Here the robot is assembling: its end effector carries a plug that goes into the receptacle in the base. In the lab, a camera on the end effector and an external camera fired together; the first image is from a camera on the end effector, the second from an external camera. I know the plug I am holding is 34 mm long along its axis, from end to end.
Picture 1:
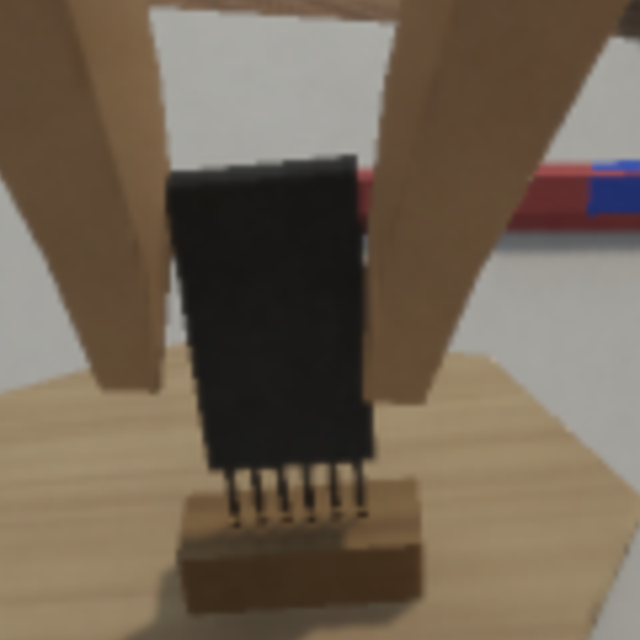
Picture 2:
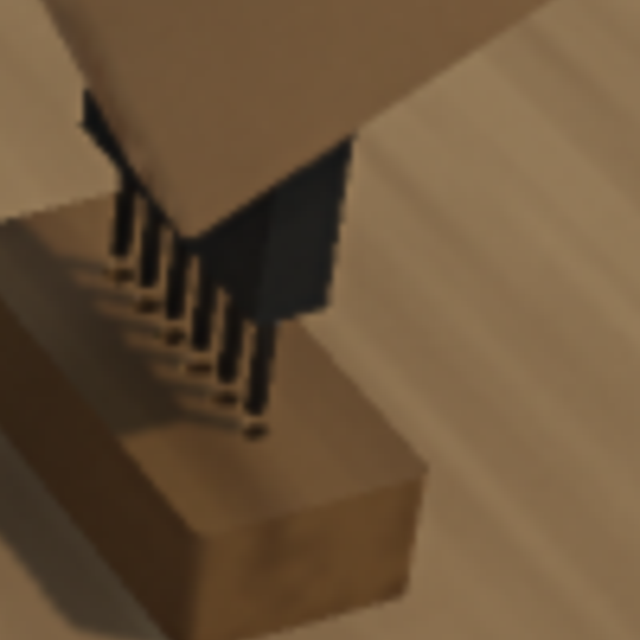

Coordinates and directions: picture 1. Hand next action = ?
It's lined up and straight, so push it straight in.

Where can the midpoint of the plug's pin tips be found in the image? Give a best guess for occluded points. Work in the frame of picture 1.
(297, 509)

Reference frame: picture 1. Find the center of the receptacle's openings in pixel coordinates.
(299, 518)

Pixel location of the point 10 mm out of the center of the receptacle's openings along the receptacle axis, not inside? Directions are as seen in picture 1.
(289, 432)

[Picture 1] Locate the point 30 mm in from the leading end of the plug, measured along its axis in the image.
(265, 215)

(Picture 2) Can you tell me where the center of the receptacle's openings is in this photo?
(184, 350)

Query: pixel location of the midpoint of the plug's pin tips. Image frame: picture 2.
(186, 329)

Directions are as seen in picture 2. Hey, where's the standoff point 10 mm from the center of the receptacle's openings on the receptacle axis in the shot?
(207, 164)

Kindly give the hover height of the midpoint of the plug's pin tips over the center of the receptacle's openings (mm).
1.1 mm

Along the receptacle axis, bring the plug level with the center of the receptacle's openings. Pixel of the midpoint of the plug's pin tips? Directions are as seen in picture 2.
(184, 349)

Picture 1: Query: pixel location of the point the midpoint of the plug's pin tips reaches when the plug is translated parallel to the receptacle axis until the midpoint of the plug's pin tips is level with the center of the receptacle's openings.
(299, 518)

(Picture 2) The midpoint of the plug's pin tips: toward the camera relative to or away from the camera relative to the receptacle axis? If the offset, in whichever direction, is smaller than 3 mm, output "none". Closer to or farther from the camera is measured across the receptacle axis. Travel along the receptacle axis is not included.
none

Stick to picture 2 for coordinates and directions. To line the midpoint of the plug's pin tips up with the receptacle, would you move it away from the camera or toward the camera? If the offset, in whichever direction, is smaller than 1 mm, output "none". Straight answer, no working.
none
